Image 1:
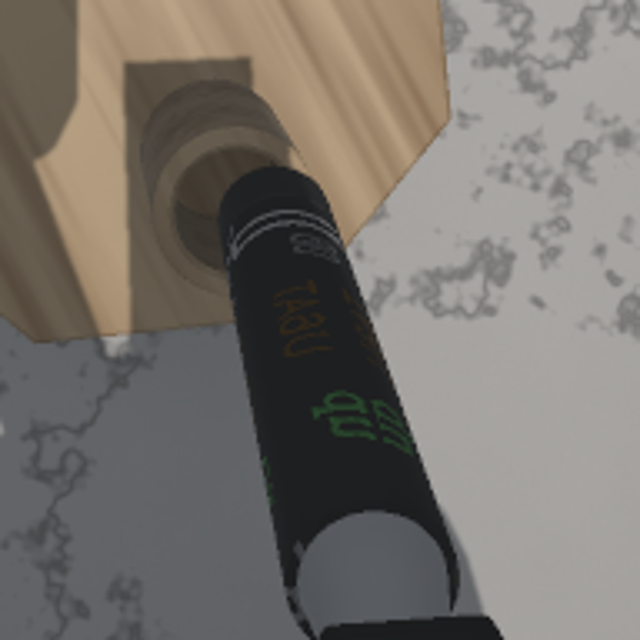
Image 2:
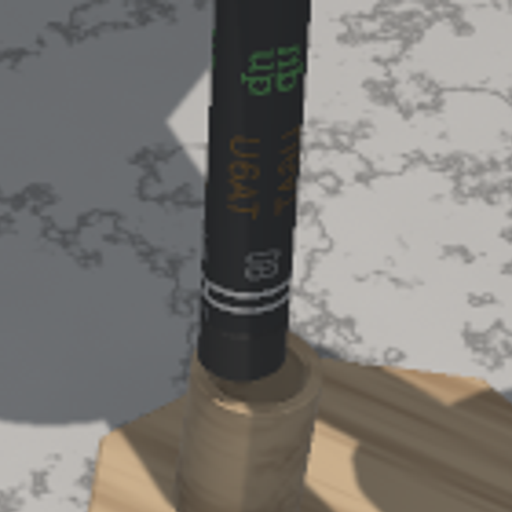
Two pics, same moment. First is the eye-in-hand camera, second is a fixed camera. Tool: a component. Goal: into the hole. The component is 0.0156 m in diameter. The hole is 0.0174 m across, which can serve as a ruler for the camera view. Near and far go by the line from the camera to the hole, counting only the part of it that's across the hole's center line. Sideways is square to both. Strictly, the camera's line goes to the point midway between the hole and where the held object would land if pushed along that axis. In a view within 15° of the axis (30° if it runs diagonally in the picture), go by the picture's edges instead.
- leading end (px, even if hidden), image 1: [273, 217]
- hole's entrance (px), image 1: [236, 212]
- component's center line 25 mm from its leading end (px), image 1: [298, 307]
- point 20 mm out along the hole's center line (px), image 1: [254, 258]
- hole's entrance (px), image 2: [257, 367]
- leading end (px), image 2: [241, 359]
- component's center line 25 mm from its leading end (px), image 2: [248, 236]
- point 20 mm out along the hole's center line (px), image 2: [271, 280]
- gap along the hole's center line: 4.5 mm
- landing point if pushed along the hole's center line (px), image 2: [238, 378]
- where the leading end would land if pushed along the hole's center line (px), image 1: [268, 207]
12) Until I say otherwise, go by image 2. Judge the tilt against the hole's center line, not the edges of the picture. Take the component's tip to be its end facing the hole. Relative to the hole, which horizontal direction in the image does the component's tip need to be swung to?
Left
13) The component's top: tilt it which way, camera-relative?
Toward the camera.
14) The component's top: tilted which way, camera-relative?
Away from the camera.
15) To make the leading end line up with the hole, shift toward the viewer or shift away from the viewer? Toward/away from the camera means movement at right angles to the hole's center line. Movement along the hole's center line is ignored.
away
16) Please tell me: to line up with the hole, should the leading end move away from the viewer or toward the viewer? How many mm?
3.4 mm away
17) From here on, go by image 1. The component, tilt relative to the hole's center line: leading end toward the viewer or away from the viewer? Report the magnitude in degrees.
7.2° toward
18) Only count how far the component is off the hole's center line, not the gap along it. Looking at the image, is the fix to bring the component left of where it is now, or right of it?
The fix is to bring it left.
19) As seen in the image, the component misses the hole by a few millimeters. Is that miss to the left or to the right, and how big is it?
To the right, 4.4 mm
